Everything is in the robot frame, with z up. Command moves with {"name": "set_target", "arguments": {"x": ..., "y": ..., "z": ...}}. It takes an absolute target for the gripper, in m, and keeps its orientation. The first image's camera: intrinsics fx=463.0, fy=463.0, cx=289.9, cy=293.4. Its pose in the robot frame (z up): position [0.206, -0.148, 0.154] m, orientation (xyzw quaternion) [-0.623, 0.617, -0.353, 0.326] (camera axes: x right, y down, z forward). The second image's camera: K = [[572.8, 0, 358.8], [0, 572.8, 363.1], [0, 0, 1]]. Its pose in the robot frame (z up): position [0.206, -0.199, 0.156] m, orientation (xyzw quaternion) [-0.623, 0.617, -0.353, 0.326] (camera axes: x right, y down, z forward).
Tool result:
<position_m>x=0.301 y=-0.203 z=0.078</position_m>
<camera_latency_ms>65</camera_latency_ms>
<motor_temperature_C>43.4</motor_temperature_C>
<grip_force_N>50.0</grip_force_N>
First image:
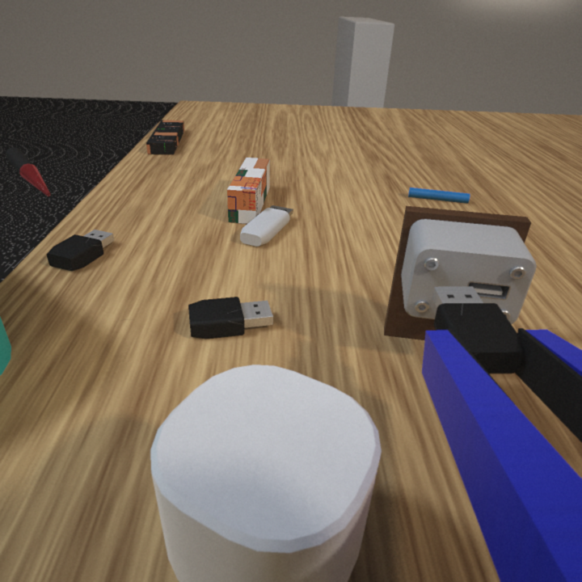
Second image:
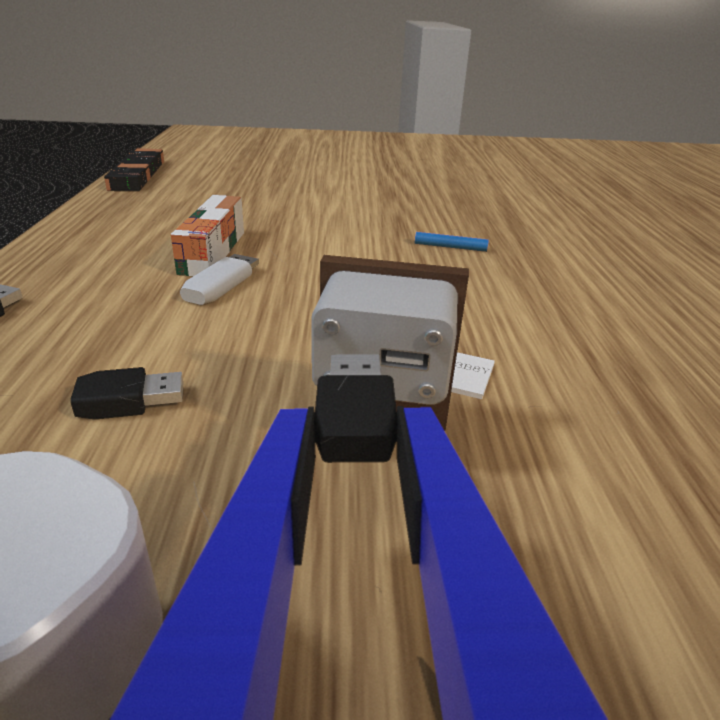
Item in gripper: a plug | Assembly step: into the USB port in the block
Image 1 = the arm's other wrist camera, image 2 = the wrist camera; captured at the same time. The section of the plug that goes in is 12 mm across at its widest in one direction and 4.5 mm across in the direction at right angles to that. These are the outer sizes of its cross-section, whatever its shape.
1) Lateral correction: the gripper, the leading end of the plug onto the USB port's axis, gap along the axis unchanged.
{"name": "set_target", "arguments": {"x": 0.299, "y": -0.215, "z": 0.077}}

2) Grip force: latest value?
50.0 N

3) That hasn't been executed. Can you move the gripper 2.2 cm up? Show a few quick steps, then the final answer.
Now at x=0.301 y=-0.203 z=0.078
Move by x=0.000 y=0.000 z=0.022
x: 0.301 + 0.000 = 0.301
y: -0.203 + 0.000 = -0.203
z: 0.078 + 0.022 = 0.100
Answer: {"name": "set_target", "arguments": {"x": 0.301, "y": -0.203, "z": 0.100}}
